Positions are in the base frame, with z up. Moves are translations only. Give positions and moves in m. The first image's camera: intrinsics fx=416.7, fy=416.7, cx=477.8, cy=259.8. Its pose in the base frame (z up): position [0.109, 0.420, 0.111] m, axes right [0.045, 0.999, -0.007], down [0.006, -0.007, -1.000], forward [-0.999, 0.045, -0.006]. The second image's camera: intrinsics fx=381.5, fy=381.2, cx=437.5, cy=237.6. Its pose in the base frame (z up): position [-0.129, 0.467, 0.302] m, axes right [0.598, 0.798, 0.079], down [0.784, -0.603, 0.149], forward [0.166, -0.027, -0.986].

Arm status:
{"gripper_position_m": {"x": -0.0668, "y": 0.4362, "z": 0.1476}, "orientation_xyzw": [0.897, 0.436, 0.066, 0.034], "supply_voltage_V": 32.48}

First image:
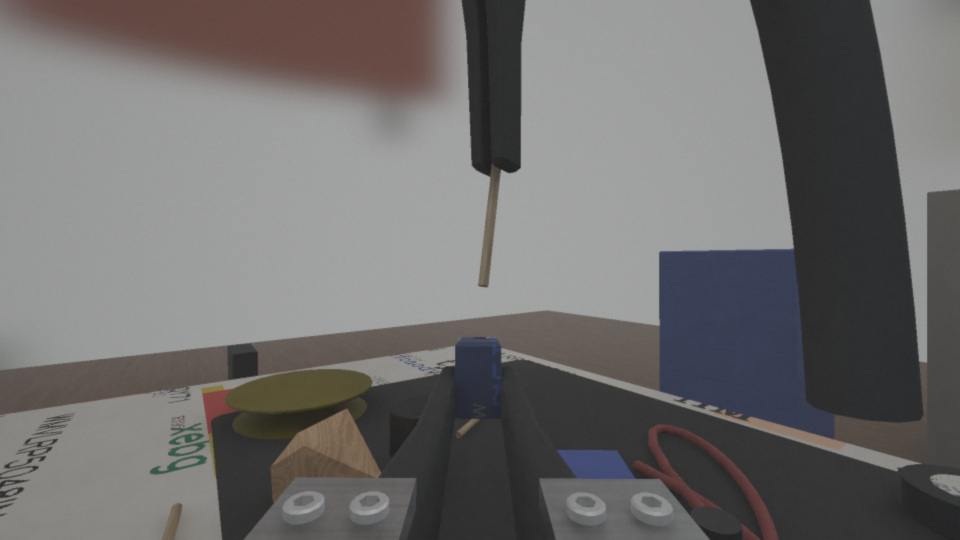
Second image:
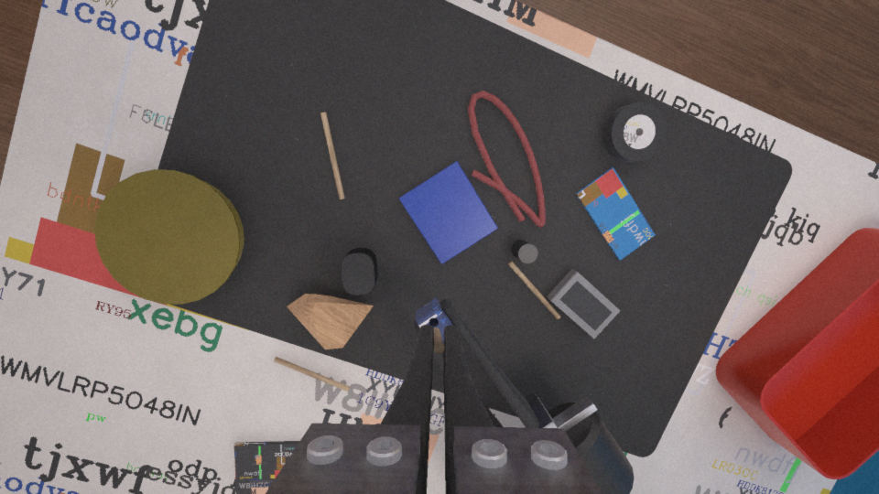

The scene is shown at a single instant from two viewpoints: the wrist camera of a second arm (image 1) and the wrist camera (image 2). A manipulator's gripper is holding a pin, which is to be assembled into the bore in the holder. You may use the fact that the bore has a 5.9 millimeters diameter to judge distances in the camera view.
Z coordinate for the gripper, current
0.1476 m
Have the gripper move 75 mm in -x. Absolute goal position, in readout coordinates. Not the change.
{"x": -0.1418, "y": 0.4362, "z": 0.1476}
